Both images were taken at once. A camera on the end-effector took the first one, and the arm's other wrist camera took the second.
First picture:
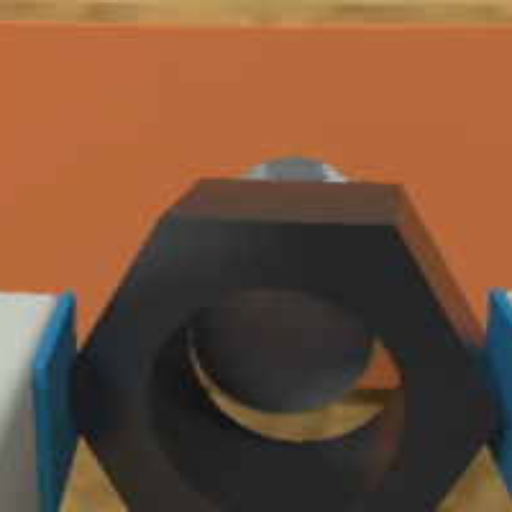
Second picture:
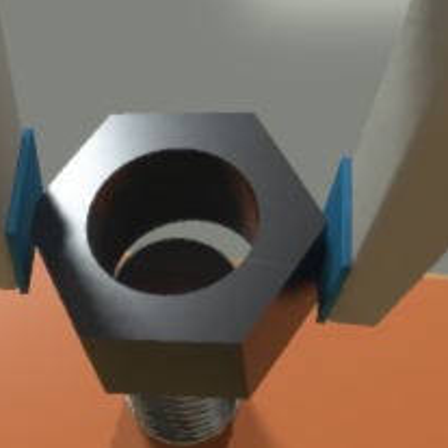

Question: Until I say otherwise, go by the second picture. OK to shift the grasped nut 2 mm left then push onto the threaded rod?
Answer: Not yet. Swing the grasped nut's back end 5.1° right and 2.5° closer to the camera, pivoting on its leading end. Then make that move, and slide it straight on.
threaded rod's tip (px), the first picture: (282, 330)
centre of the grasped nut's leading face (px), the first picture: (298, 342)
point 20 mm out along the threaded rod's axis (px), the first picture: (273, 415)
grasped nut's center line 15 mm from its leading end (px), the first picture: (277, 400)
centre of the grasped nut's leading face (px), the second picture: (187, 286)
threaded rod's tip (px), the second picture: (176, 295)
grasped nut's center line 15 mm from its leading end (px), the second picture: (173, 227)
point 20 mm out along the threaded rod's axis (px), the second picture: (171, 221)
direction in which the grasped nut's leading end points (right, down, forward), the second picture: [0.23, 0.41, 0.88]
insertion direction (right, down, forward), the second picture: [0.15, 0.38, 0.91]
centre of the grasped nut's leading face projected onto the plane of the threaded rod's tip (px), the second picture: (188, 296)
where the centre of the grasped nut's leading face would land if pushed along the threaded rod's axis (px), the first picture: (298, 331)
